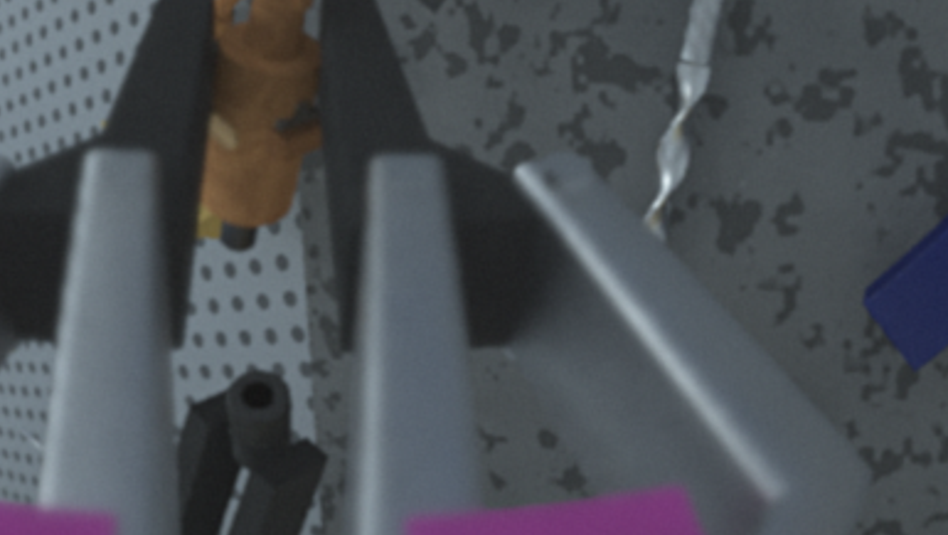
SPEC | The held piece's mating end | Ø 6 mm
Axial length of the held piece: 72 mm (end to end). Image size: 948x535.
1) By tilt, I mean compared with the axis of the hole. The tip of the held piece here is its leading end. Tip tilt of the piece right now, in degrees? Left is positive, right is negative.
+10.7°
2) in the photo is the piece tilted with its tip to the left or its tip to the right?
left
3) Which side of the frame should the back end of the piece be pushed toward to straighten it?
Left
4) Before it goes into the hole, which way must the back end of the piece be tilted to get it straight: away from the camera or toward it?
The back end must be tilted 4.5° toward the camera.
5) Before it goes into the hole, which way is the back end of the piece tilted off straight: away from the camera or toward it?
The back end is tilted 4.5° away from the camera.
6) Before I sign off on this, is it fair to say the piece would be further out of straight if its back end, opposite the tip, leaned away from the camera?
Yes
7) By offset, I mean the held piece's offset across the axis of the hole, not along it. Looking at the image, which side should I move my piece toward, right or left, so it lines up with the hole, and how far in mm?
Right, 1.5 mm
